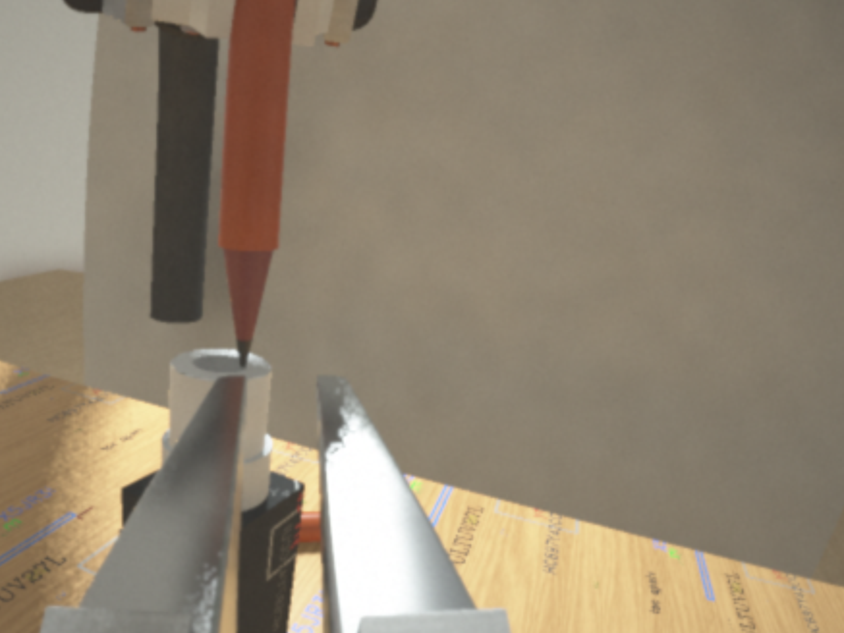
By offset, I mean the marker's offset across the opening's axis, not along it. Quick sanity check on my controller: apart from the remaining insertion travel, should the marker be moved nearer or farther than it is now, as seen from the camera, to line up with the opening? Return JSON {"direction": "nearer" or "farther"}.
{"direction": "farther"}

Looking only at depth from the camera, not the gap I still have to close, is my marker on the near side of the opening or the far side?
It's on the near side.

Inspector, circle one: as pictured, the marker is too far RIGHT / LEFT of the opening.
Right

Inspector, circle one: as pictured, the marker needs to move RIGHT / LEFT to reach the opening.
Left

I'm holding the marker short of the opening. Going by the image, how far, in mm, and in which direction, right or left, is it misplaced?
5.9 mm, right

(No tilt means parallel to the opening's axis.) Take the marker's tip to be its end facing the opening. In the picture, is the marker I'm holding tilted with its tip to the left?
No

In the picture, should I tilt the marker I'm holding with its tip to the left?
Yes

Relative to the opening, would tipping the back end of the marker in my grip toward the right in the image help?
Yes
